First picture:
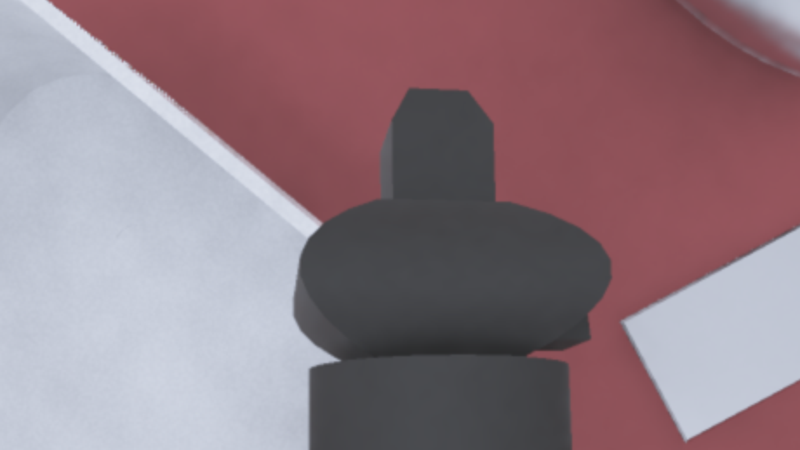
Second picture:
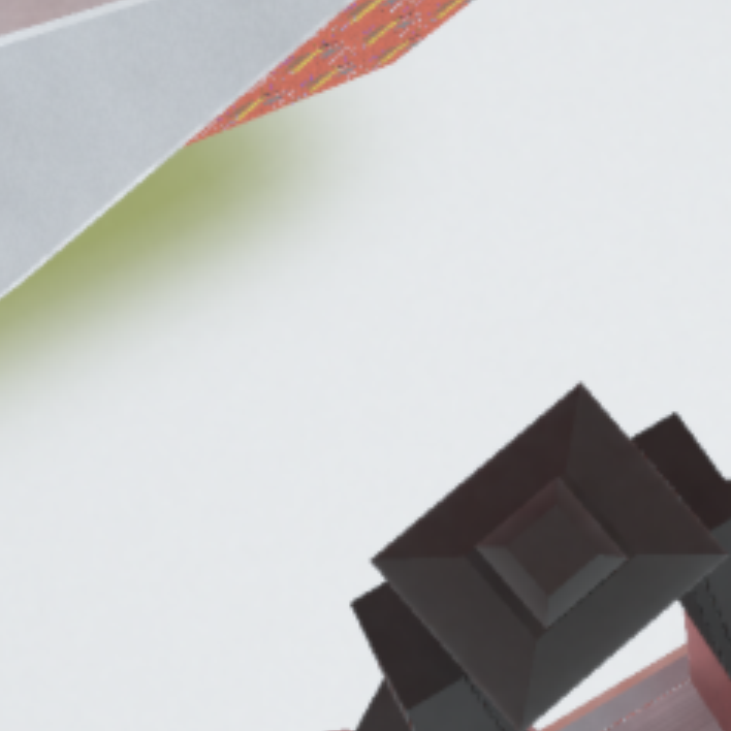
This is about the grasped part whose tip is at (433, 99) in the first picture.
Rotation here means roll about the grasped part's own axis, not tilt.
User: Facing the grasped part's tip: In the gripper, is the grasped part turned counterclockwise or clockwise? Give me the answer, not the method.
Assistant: counterclockwise
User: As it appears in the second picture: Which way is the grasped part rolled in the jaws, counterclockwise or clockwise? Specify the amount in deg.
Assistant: 9.9 degrees counterclockwise
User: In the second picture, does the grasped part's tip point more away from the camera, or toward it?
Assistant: toward
